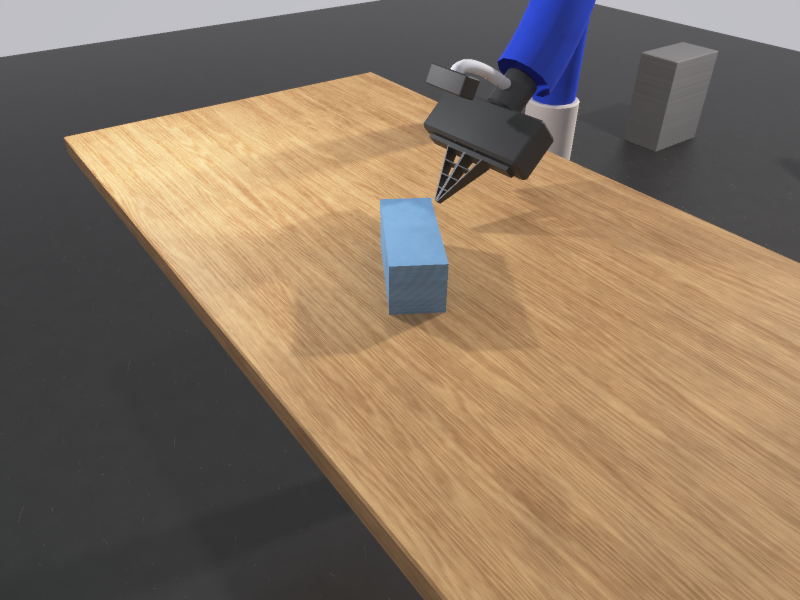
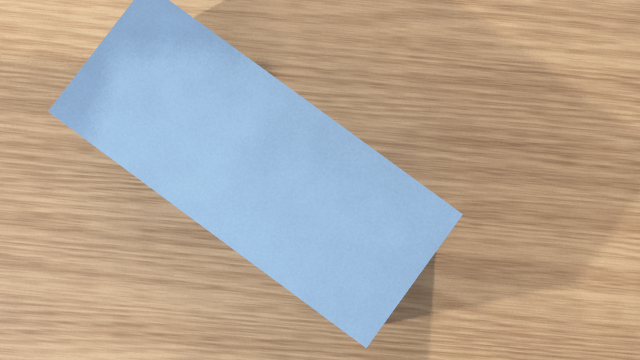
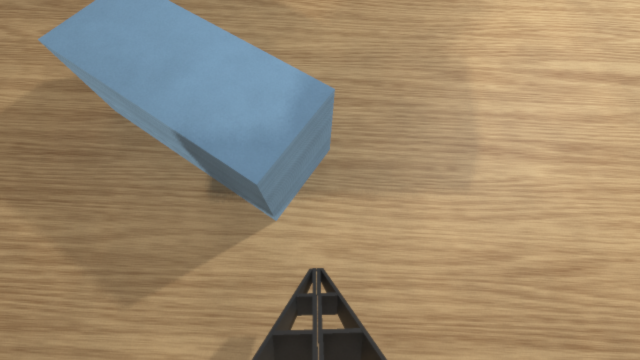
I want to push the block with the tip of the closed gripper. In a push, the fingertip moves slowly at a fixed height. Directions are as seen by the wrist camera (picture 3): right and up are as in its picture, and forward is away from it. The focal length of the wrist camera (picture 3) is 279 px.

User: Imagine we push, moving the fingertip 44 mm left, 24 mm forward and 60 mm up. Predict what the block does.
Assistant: It slides along with almost no turn.

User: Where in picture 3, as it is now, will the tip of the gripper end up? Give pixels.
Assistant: (233, 145)
